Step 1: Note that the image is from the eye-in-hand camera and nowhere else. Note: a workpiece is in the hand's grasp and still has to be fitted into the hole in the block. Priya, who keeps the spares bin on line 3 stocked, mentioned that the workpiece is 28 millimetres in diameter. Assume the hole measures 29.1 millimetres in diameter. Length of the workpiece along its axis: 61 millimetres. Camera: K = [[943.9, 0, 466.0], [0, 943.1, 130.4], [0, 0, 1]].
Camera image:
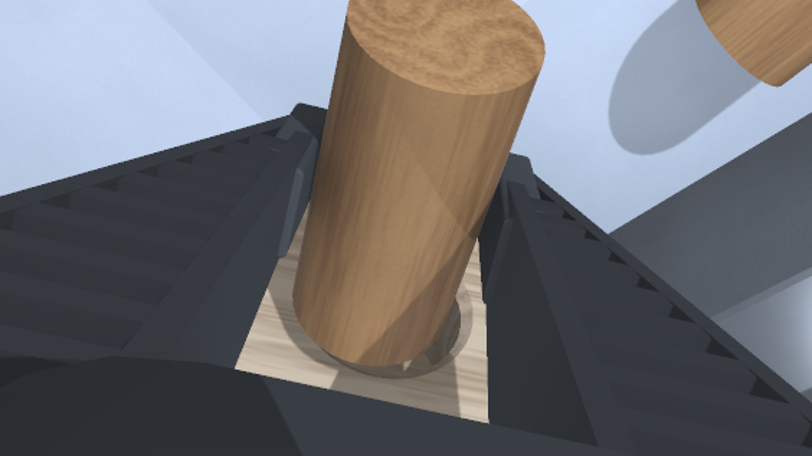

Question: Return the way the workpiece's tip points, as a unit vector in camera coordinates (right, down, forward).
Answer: [-0.24, 0.73, 0.64]
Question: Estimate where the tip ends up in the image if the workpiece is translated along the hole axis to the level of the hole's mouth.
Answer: (364, 326)
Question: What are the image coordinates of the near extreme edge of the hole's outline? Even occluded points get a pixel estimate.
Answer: (373, 366)
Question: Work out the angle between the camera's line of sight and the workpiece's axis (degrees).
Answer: 39
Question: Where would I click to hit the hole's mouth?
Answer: (388, 304)
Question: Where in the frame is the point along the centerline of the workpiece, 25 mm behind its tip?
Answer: (397, 205)
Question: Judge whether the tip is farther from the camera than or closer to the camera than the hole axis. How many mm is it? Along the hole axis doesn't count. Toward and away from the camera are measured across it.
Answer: 6 mm closer
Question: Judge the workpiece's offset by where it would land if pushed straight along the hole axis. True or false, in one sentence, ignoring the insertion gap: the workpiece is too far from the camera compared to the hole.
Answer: False, it is not too far from the camera.
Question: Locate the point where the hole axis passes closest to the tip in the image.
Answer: (395, 276)
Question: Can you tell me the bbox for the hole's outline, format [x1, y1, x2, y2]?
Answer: [311, 246, 463, 368]
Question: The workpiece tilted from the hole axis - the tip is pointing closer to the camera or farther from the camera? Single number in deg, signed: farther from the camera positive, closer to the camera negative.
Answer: 0
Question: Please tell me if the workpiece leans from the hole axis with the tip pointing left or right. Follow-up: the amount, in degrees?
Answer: 1° left
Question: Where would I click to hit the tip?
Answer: (371, 299)
